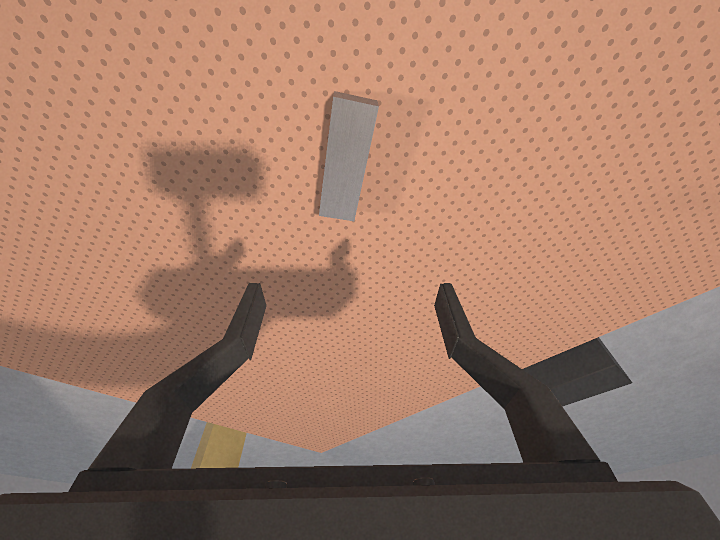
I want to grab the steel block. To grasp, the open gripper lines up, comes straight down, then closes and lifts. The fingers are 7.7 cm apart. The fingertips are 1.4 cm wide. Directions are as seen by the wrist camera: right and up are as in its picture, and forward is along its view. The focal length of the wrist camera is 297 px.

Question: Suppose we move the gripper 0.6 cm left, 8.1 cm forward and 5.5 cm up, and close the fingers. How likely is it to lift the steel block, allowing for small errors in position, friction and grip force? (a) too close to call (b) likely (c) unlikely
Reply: a

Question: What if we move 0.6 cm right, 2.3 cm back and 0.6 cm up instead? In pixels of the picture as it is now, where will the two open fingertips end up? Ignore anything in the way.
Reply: (259, 283) and (469, 283)

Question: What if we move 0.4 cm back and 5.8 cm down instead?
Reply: (260, 430) and (439, 428)

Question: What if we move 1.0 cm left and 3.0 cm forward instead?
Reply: (262, 290) and (404, 290)

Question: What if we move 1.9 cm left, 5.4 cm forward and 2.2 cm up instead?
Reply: (261, 252) and (385, 252)
